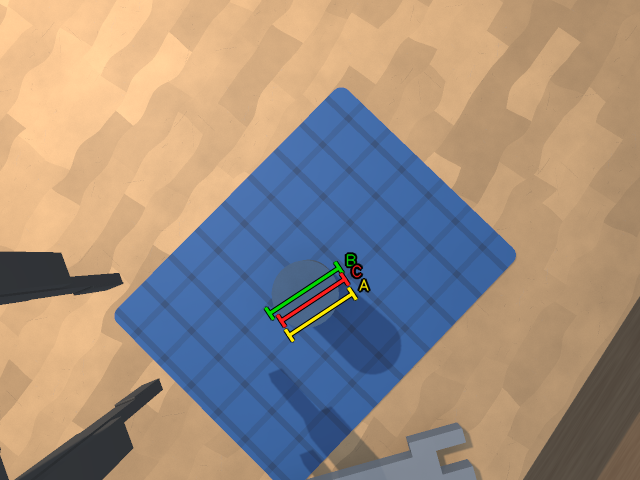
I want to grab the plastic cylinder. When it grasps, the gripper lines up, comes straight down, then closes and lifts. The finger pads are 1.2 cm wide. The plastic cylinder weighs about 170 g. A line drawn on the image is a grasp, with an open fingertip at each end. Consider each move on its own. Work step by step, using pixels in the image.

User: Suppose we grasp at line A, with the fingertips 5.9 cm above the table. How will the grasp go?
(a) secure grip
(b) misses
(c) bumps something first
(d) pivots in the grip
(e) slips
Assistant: Open fingertips: (289, 335) and (352, 293)
Way in: clear.
The fingers overlap it by 2.8 cm from their tips.
They meet a corner or a slope.
That's too steep for friction to hold.
Answer: e

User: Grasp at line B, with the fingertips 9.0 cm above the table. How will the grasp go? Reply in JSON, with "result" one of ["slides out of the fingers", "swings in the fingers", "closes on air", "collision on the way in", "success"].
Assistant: Open fingertips: (269, 313) and (338, 267)
Way in: clear.
Between the pads: nothing. They close 0.3 cm short of it.
Answer: {"result": "closes on air"}
